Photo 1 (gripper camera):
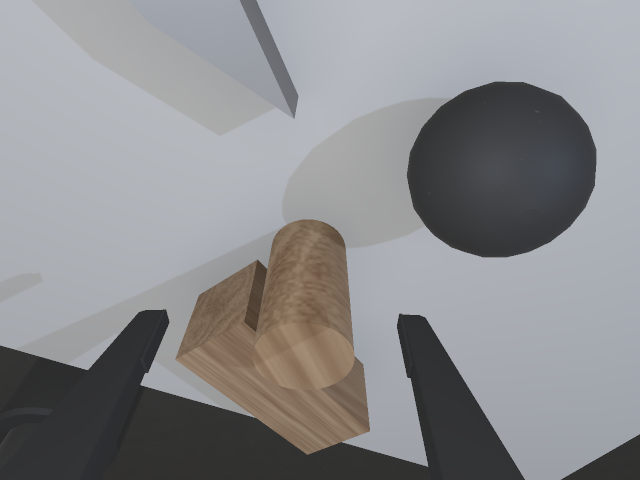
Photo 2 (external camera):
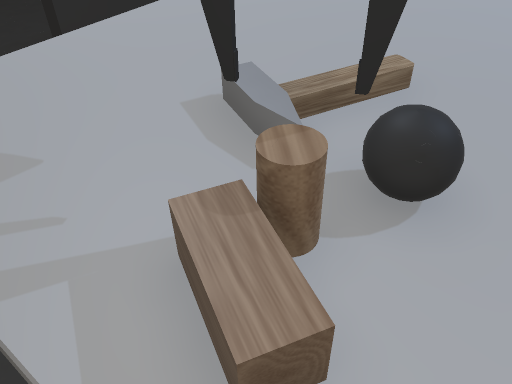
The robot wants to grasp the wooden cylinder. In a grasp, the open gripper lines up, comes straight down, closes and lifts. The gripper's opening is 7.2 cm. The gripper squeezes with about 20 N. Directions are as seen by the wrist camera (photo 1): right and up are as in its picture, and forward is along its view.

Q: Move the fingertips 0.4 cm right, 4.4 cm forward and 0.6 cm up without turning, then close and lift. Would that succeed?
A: No

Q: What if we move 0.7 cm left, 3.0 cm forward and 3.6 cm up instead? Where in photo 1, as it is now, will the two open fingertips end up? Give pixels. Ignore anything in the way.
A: [180, 208] and [365, 212]

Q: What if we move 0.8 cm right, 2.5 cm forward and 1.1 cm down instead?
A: [214, 331] and [405, 335]

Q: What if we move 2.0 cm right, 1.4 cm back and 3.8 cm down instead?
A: [223, 461] and [480, 465]

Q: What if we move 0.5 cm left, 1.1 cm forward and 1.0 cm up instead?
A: [164, 279] and [375, 284]

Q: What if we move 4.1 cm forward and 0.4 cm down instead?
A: [205, 307] and [378, 310]

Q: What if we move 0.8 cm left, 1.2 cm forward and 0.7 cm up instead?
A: [157, 287] and [368, 291]

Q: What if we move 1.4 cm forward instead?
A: [182, 308] and [390, 312]
